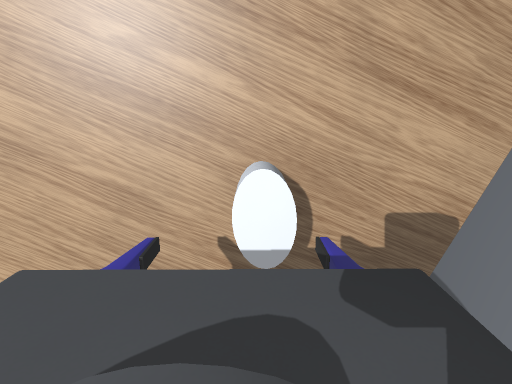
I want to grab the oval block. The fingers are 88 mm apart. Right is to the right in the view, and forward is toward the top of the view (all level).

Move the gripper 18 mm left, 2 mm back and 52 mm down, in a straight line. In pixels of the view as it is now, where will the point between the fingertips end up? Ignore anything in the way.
(217, 217)

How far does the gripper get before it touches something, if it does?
About 33 mm

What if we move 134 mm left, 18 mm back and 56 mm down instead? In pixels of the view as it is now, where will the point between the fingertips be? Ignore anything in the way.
(66, 235)

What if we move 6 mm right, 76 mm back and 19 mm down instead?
(248, 334)

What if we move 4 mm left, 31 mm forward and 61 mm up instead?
(215, 231)

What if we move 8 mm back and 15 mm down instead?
(238, 245)

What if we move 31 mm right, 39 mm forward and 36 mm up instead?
(306, 191)

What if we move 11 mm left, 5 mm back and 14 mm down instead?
(220, 242)

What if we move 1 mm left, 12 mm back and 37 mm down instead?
(239, 238)
